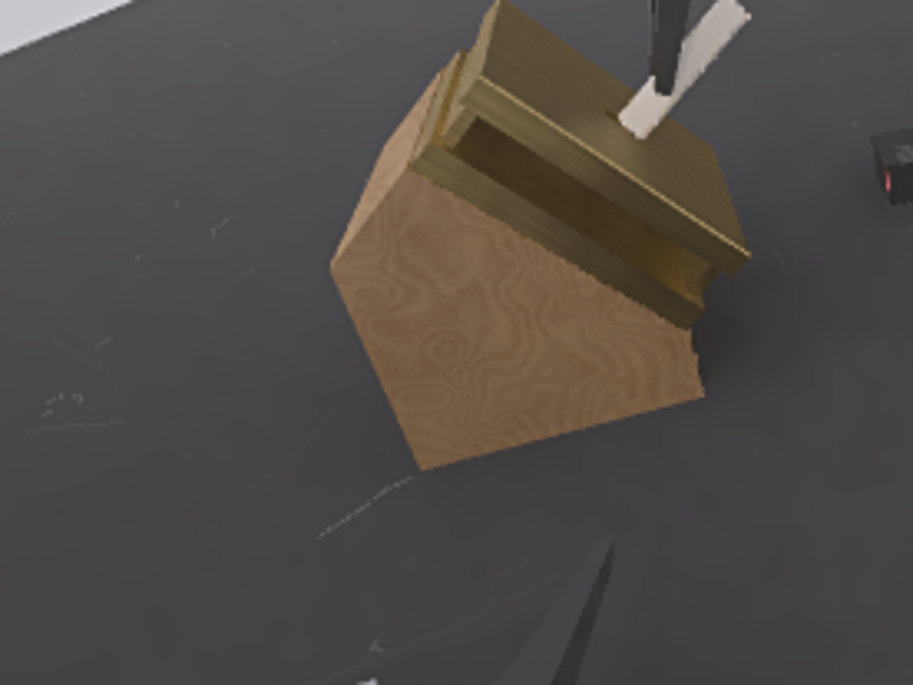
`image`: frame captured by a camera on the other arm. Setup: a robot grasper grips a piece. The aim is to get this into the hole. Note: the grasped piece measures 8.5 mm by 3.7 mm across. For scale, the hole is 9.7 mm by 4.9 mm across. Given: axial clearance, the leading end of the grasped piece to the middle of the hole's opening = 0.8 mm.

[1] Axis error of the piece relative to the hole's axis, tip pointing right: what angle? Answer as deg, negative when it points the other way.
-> -2

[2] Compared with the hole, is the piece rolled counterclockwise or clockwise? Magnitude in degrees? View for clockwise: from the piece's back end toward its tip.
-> Unclear from this view: probably between 67° clockwise and 23° clockwise. A closer look or another angle would help.

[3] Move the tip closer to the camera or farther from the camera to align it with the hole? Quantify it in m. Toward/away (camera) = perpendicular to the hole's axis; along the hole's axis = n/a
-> Can't tell exactly from this view: somewhere between 0.0060 m closer and 0.0080 m farther. I'd look again from closer, or from another side.

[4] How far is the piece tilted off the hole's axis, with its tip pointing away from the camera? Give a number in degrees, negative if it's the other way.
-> -3

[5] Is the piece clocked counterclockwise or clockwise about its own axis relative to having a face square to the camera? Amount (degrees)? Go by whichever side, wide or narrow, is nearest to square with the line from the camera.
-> Unclear from this view: probably between 49° clockwise and 5° clockwise. A closer look or another angle would help.

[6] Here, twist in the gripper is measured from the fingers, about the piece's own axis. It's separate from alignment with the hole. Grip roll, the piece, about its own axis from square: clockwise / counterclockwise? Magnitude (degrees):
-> Can't tell exactly from this view: somewhere between 50° clockwise and 6° clockwise. A closer look or another angle would help.
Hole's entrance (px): (619, 121)
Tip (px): (630, 128)
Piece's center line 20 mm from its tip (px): (682, 68)
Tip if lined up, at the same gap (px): (621, 119)
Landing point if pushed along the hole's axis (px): (628, 131)
